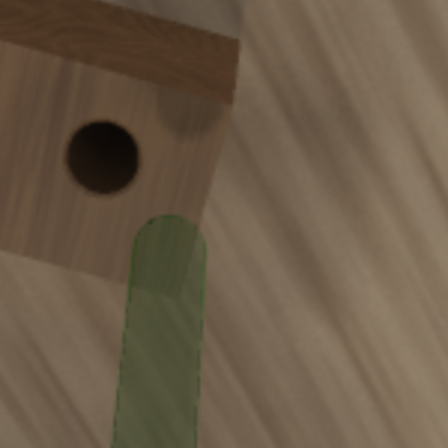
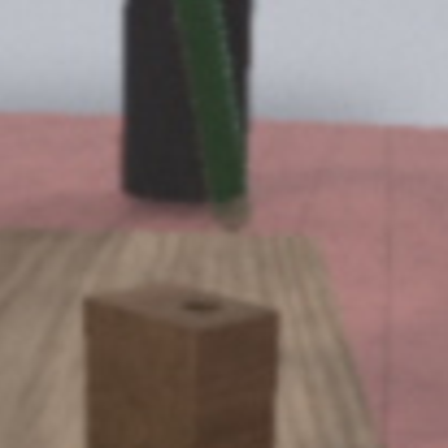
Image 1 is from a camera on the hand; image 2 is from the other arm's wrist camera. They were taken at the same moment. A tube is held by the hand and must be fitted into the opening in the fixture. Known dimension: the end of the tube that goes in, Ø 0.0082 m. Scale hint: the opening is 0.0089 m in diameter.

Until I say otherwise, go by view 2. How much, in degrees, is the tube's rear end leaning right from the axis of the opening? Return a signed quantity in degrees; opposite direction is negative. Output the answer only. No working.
-10
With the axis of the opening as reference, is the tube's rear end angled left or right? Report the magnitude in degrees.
left, 10 degrees
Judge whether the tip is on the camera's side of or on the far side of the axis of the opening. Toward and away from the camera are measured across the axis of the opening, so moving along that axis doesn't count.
camera's side
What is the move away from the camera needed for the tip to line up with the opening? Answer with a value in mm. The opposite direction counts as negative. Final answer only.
7.6
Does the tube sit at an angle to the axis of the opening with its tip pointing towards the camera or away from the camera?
away
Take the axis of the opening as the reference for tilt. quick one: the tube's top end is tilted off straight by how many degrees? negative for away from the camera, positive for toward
+19°
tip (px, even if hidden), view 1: (171, 230)
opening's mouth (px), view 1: (102, 158)
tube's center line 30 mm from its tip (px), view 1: (155, 422)
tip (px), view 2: (235, 229)
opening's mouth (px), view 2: (202, 306)
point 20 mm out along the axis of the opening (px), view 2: (204, 215)
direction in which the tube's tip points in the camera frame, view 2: [0.16, 0.85, 0.51]
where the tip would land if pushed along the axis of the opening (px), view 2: (232, 315)
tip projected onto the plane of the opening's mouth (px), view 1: (180, 187)
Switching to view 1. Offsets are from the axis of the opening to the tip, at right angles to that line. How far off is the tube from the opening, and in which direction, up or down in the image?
3.3 mm down
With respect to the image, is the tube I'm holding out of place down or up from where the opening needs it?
down
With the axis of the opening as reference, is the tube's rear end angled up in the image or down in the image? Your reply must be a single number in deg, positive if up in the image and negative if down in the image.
-21
